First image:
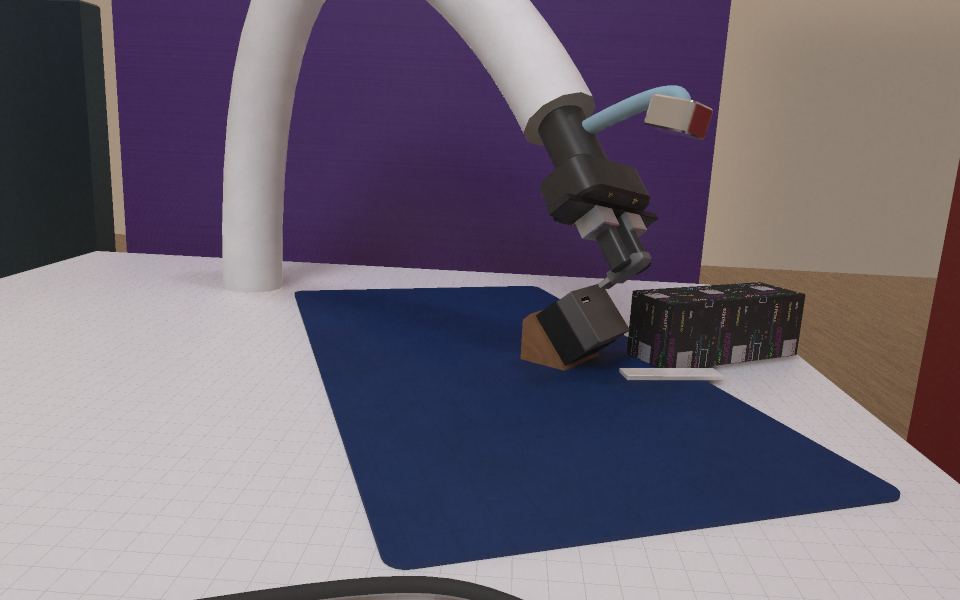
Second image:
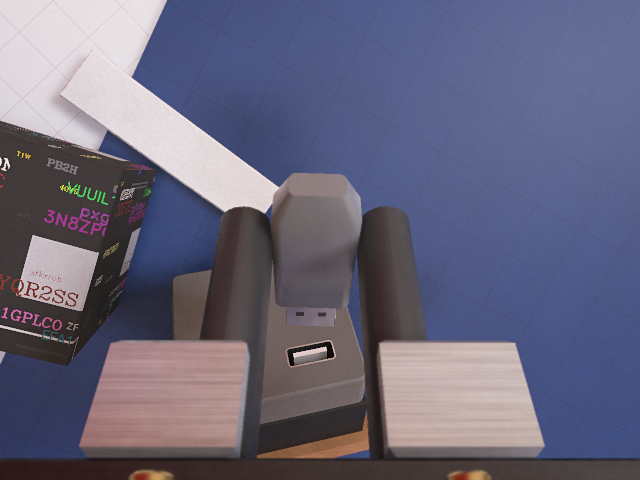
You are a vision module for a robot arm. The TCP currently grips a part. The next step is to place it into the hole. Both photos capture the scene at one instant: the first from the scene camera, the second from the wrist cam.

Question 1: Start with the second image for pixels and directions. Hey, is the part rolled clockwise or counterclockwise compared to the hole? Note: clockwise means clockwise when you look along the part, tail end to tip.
Clockwise
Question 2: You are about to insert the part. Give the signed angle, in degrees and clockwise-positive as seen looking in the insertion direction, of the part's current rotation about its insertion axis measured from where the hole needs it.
+12.7°
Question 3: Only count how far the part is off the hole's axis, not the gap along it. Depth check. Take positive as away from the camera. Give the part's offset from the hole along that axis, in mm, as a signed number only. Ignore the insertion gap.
-0.7
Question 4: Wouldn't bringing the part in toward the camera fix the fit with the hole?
No
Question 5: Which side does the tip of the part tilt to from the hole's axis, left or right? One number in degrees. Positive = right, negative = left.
-2.6
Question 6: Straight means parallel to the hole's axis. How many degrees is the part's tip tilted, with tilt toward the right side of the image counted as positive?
-2.6°
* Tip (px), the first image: [603, 286]
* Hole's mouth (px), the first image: [586, 299]
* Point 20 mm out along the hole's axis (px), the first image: [604, 287]
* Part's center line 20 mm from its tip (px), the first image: [621, 273]
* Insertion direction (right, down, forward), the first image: [-0.63, 0.50, 0.59]
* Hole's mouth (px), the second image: [310, 353]
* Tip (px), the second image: [310, 318]
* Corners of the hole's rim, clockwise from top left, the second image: [286, 349], [330, 340], [334, 357], [290, 366]
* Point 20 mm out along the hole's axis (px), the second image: [309, 315]
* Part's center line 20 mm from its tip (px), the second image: [313, 270]
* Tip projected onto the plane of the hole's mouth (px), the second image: [311, 355]
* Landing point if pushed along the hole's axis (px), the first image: [585, 299]
